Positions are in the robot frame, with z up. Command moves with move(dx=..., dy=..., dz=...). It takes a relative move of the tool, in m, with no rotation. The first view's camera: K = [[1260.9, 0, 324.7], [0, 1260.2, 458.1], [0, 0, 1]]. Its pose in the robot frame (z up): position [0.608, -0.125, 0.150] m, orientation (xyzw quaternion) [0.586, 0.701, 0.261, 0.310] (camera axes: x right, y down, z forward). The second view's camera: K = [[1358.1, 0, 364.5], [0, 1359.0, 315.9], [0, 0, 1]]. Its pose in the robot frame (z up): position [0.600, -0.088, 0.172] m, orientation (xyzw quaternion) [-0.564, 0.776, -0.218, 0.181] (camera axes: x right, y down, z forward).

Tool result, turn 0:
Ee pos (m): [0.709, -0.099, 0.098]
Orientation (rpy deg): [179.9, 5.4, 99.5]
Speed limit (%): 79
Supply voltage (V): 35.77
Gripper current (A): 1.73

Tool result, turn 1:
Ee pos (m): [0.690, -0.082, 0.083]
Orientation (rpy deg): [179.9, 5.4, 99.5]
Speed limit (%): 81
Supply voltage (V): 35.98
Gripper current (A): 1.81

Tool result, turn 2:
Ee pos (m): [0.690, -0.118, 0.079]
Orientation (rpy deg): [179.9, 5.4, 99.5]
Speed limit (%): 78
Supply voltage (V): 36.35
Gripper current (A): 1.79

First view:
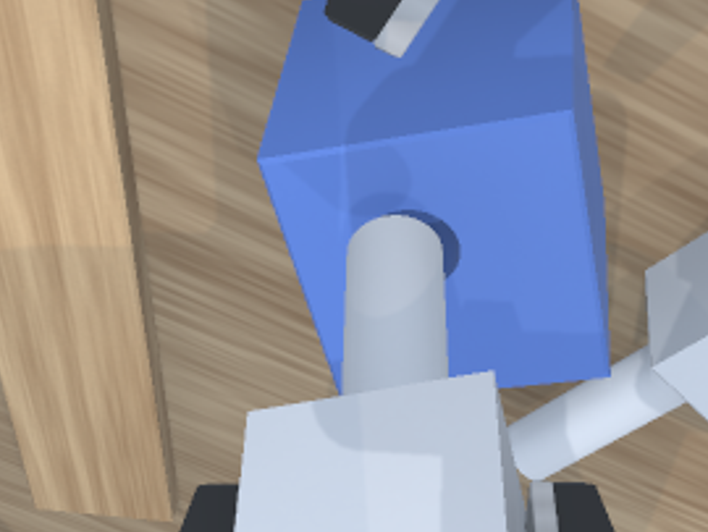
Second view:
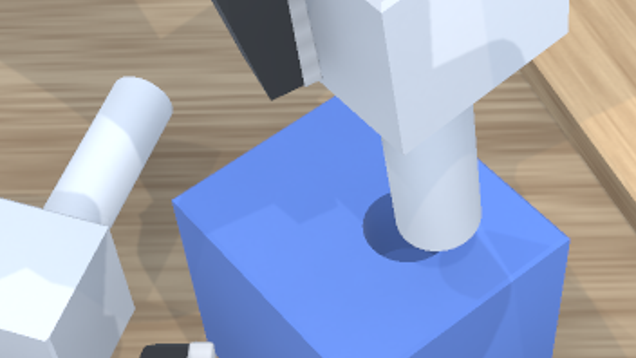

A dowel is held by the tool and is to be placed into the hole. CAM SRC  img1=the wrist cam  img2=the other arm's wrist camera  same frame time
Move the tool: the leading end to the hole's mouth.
move(dx=0.006, dy=0.002, dz=-0.008)
